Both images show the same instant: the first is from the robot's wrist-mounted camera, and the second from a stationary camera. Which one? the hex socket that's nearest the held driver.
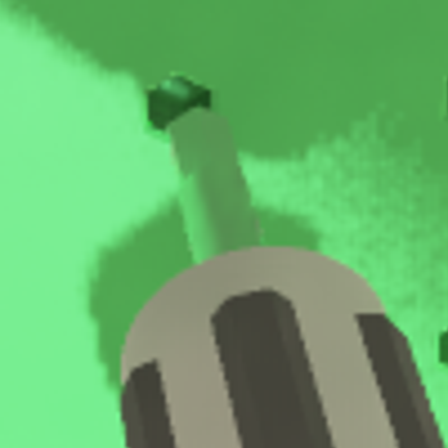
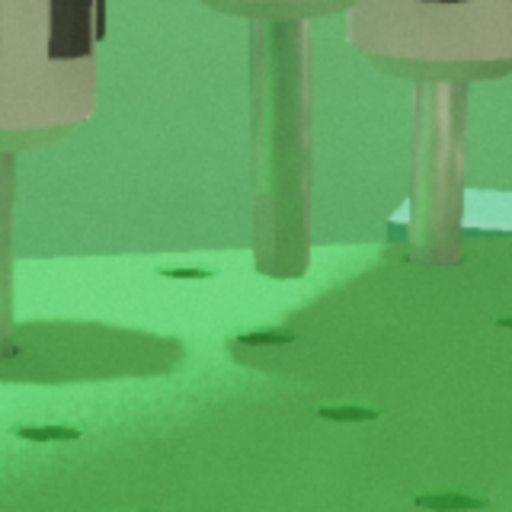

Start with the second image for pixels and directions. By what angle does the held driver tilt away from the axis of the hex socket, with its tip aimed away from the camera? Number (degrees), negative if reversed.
7
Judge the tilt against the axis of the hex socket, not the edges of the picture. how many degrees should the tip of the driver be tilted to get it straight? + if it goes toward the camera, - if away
+7°
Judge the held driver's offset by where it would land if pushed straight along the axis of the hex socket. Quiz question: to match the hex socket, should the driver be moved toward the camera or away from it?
Away from it
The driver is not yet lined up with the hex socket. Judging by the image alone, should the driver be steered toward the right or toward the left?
Toward the left
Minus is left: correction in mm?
-2.1 mm
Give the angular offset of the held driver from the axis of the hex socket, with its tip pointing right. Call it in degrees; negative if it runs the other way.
2
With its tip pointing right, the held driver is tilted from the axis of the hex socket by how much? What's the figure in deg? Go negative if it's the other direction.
2
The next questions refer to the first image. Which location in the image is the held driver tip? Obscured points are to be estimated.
(198, 133)
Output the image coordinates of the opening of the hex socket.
(179, 111)
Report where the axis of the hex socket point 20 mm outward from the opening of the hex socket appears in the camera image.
(185, 218)
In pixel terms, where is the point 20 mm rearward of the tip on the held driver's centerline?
(231, 258)
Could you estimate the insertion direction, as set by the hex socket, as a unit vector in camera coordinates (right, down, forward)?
[-0.10, -0.66, 0.74]
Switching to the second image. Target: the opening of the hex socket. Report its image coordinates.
(261, 335)
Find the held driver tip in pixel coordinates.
(282, 271)
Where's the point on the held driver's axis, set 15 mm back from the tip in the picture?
(281, 140)
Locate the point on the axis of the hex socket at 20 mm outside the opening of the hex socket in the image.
(266, 155)
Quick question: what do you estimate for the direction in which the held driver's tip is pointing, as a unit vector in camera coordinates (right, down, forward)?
[-0.01, 0.94, 0.33]
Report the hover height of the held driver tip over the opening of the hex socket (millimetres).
7.5
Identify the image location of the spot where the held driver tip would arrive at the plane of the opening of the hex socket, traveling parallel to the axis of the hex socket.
(280, 338)
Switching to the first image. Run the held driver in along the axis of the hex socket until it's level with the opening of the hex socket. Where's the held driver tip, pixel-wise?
(195, 95)
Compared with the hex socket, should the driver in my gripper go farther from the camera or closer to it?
It should go farther from the camera.
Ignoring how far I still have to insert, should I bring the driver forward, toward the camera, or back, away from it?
I should bring it back.
